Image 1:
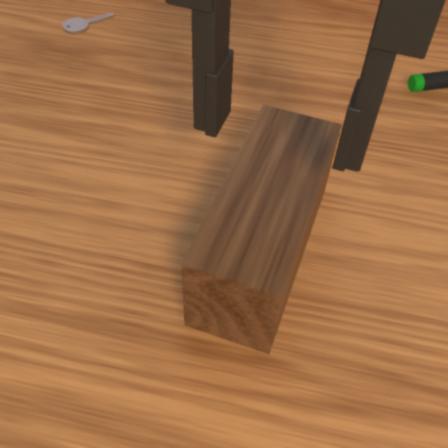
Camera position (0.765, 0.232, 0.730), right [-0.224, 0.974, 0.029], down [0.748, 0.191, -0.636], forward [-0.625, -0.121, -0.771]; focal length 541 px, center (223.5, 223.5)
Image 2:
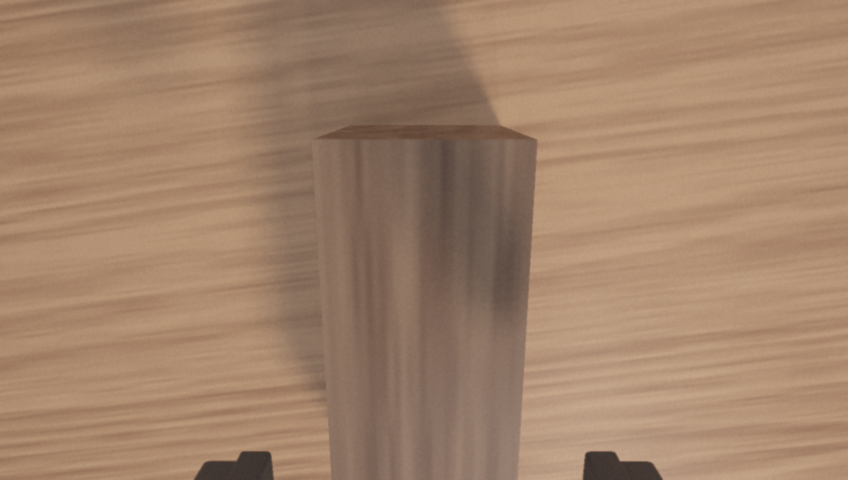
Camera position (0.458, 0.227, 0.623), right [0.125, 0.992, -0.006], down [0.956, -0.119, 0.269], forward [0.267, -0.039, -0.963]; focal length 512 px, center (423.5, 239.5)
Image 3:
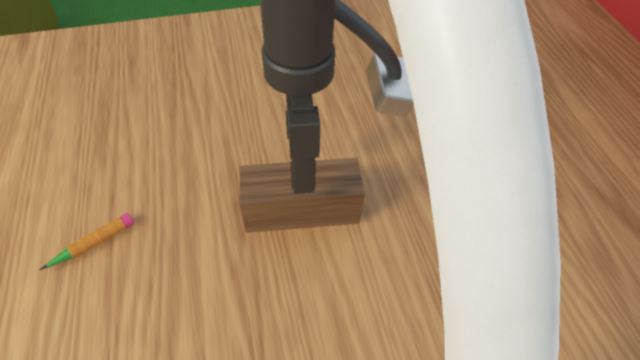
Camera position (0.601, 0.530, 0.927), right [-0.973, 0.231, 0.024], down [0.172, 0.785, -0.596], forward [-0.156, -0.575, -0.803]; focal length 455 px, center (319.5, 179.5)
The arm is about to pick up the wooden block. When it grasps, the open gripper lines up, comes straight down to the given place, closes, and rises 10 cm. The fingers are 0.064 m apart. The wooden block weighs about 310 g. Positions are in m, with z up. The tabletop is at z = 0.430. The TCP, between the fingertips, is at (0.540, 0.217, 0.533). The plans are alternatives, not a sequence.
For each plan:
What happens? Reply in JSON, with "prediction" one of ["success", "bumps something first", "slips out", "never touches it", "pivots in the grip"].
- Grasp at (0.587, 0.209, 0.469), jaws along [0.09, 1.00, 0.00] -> {"prediction": "success"}
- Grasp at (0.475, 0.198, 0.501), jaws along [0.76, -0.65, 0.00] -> {"prediction": "never touches it"}
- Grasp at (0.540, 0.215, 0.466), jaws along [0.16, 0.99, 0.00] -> {"prediction": "success"}
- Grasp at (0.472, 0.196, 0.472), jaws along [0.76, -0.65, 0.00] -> {"prediction": "slips out"}
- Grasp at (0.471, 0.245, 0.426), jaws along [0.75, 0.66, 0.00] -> {"prediction": "bumps something first"}
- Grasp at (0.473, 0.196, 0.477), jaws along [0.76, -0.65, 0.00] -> {"prediction": "slips out"}
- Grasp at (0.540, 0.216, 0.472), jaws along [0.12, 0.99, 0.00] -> {"prediction": "success"}
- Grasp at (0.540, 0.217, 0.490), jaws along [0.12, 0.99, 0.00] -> {"prediction": "success"}
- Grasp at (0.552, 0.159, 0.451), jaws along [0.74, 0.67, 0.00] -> {"prediction": "bumps something first"}
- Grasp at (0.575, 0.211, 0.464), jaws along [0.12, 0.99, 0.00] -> {"prediction": "success"}
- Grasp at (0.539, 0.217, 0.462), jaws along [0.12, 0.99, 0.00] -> {"prediction": "success"}
